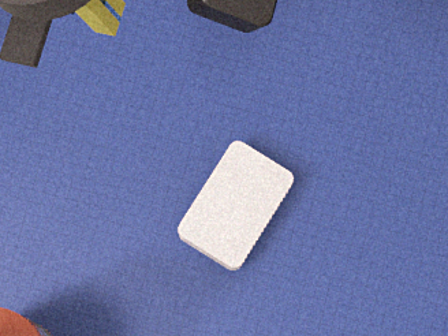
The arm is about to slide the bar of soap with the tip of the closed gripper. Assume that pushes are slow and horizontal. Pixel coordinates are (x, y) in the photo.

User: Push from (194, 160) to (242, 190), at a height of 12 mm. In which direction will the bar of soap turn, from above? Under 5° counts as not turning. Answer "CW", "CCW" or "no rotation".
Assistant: CW
